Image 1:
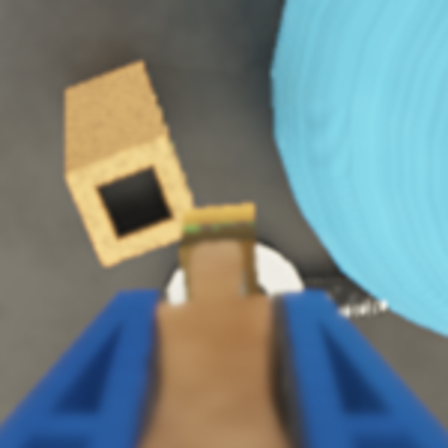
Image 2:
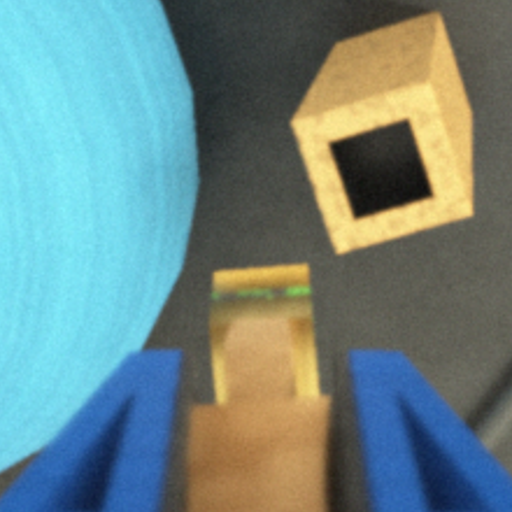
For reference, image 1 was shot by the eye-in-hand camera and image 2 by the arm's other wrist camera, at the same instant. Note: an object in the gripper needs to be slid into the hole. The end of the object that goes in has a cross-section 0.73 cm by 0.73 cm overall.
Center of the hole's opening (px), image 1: (135, 202)
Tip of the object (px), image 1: (221, 239)
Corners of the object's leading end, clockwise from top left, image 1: (183, 209), (253, 203), (258, 268), (189, 274)
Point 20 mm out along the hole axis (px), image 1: (146, 262)
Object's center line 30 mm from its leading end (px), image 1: (221, 377)
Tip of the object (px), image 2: (265, 310)
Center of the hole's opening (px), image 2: (381, 169)
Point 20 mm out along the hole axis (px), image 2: (366, 230)
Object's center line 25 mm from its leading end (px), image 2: (265, 461)
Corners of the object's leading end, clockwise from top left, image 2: (214, 270), (307, 262), (314, 348), (223, 356)
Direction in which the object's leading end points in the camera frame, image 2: [0.00, -0.26, 0.96]
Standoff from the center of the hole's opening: 26.5 mm
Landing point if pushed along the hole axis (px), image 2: (303, 215)
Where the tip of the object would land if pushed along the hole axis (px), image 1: (192, 164)
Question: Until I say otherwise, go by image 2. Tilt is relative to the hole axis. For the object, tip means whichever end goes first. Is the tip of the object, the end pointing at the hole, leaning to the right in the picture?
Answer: No
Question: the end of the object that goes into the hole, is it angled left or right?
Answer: left
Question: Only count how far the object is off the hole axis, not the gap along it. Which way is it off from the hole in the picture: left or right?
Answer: Left
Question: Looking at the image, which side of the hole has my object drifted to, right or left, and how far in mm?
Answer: Left, 5.7 mm
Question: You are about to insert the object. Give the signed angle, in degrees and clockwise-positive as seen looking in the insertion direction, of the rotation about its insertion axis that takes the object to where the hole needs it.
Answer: -14°
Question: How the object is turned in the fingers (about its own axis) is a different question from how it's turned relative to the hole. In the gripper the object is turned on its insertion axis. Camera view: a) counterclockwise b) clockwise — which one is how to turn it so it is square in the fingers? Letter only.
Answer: b
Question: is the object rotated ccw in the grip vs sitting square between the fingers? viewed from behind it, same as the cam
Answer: yes
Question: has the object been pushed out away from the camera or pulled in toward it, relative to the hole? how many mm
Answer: pushed out away from the camera, 6.8 mm
